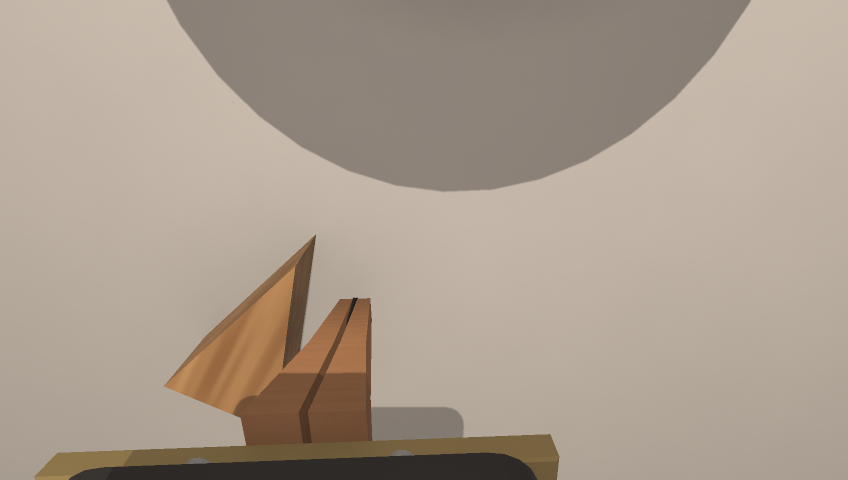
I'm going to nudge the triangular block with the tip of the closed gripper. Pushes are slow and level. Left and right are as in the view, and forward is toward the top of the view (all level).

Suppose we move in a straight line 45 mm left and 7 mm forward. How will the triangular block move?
It slides, and turns counterclockwise by about 65° (seen from above).

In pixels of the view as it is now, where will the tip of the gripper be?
(217, 290)

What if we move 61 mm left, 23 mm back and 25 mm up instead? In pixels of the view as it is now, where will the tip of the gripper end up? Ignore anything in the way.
(140, 420)

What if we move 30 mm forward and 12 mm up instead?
(345, 235)

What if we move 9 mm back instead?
(357, 331)
